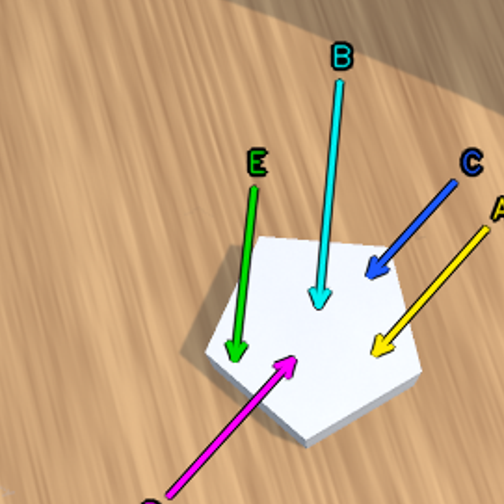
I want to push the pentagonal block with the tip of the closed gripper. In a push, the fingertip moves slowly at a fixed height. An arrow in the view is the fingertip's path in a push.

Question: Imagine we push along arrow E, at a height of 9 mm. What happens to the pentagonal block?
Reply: It slides, and turns counterclockwise by about 45° (seen from above).
